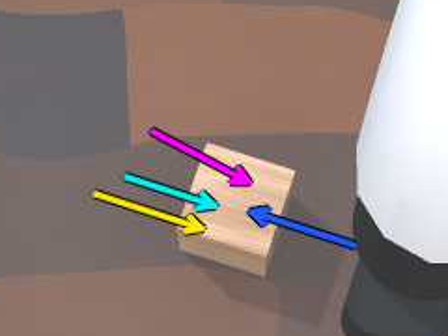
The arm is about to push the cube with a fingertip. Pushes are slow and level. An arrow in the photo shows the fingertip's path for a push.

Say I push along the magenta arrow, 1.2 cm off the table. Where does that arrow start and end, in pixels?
From (152, 131) to (248, 182)

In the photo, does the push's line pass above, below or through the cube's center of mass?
Above it

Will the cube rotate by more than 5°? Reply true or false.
true
